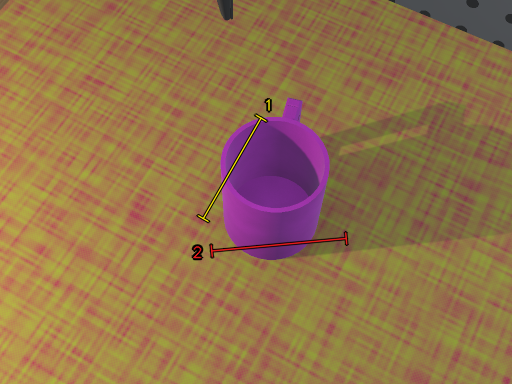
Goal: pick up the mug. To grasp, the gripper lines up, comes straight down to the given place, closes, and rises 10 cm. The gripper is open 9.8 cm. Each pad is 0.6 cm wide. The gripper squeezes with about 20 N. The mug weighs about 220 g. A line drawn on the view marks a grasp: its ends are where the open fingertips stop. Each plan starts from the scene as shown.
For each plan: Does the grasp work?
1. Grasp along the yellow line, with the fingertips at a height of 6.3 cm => No
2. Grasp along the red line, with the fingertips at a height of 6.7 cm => No
